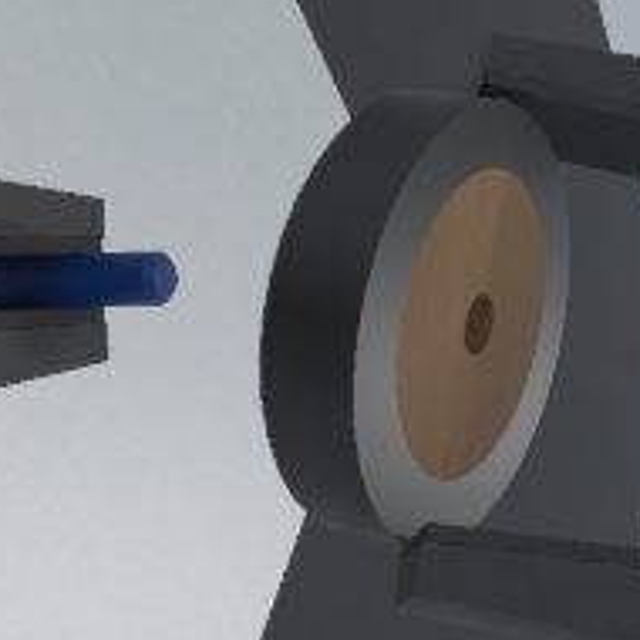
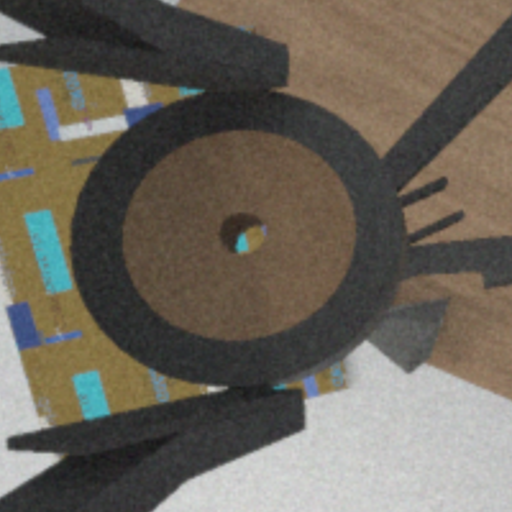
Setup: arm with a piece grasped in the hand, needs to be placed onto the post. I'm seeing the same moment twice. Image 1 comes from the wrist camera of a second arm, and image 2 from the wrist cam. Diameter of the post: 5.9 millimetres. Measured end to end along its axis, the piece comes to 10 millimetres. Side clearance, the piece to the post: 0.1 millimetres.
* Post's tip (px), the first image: (166, 278)
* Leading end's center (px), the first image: (391, 308)
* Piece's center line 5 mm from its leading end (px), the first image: (436, 316)
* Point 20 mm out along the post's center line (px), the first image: (339, 272)
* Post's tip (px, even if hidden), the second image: (296, 266)
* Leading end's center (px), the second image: (258, 245)
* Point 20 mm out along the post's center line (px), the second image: (268, 271)
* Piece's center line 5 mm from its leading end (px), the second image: (250, 239)
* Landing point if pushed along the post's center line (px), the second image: (296, 243)
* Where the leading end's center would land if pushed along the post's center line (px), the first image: (155, 314)

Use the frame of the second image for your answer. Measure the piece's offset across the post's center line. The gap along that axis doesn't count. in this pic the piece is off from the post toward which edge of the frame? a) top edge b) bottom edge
a

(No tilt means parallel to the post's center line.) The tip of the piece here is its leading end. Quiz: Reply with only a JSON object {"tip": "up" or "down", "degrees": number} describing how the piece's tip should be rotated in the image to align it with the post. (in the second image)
{"tip": "up", "degrees": 11.6}

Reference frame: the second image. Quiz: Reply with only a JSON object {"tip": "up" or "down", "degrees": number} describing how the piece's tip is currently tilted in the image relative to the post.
{"tip": "down", "degrees": 11.6}

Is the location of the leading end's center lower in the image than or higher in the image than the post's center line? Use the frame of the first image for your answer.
Lower

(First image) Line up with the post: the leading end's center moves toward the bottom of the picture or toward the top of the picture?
Up
